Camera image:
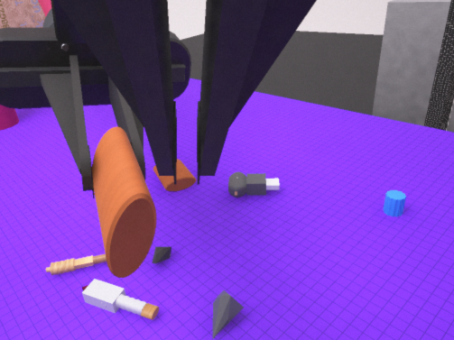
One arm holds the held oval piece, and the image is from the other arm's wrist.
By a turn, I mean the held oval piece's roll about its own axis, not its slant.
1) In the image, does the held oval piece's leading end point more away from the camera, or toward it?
toward
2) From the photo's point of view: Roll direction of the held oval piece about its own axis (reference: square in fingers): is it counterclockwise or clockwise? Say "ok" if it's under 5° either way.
clockwise
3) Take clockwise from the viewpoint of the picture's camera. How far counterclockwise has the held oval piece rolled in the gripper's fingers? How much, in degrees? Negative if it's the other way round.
-12
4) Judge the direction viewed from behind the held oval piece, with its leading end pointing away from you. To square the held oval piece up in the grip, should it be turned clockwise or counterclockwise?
clockwise
